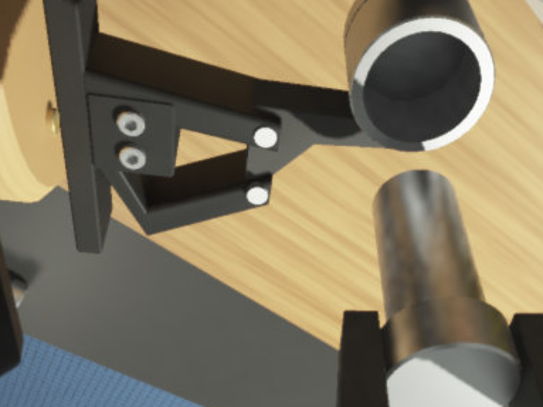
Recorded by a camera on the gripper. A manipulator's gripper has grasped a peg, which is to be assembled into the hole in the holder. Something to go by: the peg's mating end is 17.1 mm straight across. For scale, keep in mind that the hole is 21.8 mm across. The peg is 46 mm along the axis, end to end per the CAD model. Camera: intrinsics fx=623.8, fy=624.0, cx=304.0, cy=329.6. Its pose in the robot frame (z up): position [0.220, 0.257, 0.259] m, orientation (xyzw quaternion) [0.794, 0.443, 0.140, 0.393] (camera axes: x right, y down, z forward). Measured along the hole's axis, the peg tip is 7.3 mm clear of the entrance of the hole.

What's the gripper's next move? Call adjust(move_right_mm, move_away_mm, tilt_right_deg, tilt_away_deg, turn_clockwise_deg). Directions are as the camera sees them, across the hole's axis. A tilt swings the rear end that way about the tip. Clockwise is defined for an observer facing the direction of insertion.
adjust(6.2, -19.7, 0, 0, 0)

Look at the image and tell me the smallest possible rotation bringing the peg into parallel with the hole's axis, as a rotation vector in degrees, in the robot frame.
[0, 0, 0]

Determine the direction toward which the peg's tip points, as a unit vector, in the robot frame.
[-0.08, -0.11, -0.99]

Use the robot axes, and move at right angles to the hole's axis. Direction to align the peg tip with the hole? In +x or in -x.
-x

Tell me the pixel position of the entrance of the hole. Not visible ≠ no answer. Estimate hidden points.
(421, 90)

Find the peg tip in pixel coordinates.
(414, 205)

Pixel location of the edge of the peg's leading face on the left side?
(373, 215)

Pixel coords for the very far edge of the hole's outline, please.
(431, 140)

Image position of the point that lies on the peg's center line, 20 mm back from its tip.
(427, 273)

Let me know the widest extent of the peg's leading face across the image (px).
86

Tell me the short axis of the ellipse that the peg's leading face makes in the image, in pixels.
66

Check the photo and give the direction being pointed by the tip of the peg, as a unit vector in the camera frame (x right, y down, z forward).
[-0.01, -0.75, 0.66]

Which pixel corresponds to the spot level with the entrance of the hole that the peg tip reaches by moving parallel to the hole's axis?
(409, 183)

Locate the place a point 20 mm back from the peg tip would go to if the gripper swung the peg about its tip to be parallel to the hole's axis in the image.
(427, 273)
